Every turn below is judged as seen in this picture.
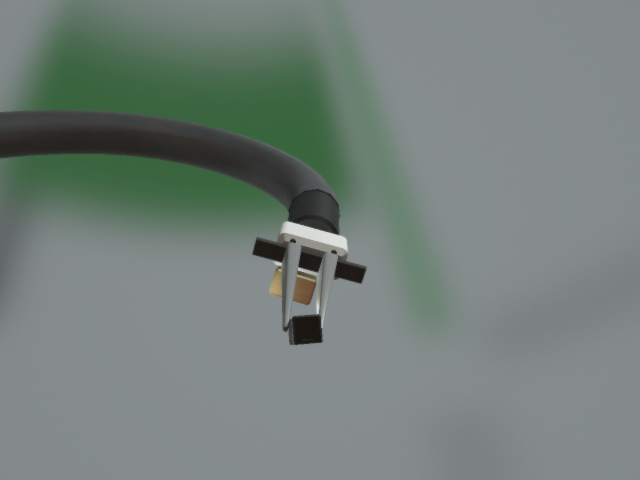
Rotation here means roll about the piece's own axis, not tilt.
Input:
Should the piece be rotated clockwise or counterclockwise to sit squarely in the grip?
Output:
clockwise
